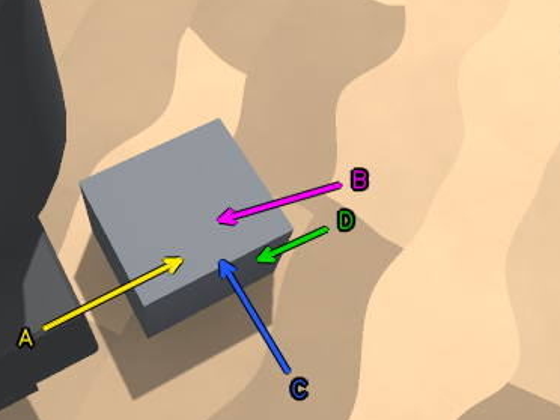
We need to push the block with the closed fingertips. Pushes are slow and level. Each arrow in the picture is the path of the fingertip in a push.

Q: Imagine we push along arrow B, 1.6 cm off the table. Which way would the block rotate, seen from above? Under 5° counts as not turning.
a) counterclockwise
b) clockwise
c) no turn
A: c
